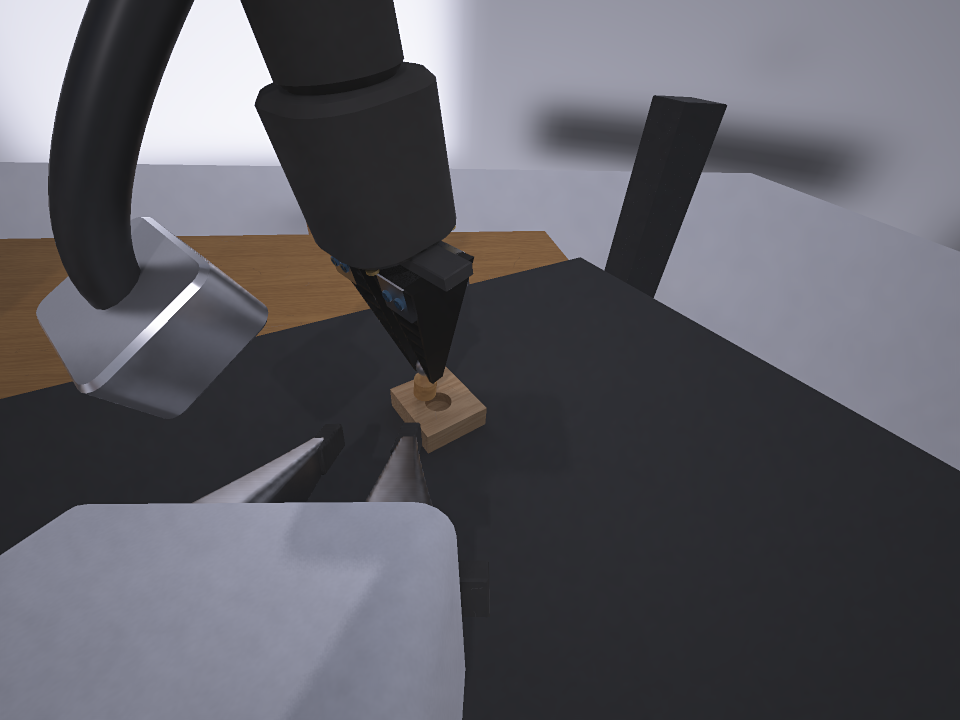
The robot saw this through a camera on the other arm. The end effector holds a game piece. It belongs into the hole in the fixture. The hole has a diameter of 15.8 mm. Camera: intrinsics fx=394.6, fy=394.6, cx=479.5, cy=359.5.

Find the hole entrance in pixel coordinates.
(438, 401)
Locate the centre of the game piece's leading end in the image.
(424, 393)
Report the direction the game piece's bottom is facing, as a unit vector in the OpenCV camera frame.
[-0.14, 0.72, 0.68]
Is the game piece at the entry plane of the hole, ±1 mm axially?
Yes
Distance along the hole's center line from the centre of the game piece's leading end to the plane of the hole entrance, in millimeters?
0.8 mm
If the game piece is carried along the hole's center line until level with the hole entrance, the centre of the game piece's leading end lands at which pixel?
(424, 394)
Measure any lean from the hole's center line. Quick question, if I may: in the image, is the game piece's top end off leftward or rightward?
It is off 4° rightward.
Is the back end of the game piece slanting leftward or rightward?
It slants rightward.
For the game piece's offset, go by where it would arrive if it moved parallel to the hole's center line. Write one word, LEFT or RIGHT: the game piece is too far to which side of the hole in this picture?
LEFT
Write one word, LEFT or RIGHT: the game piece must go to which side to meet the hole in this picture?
RIGHT
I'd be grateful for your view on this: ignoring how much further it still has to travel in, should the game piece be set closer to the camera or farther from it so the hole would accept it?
closer
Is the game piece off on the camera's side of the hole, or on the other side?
the other side
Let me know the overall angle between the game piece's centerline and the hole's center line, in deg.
6
